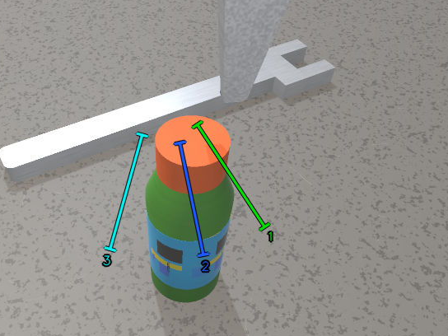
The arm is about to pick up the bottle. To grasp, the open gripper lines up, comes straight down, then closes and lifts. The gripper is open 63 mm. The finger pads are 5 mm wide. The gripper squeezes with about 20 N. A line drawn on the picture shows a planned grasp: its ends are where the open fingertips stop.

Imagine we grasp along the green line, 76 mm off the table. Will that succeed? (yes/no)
no
